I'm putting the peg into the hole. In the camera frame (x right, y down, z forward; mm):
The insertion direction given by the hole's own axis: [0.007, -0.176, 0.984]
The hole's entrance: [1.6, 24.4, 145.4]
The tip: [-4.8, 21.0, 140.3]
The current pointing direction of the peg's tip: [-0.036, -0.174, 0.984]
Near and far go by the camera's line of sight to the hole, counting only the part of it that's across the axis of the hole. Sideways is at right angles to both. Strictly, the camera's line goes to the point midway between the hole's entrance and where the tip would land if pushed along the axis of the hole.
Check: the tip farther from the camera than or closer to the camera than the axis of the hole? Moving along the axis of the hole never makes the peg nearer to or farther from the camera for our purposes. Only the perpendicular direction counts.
closer

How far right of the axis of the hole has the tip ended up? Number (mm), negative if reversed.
-6.5

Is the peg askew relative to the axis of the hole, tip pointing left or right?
left
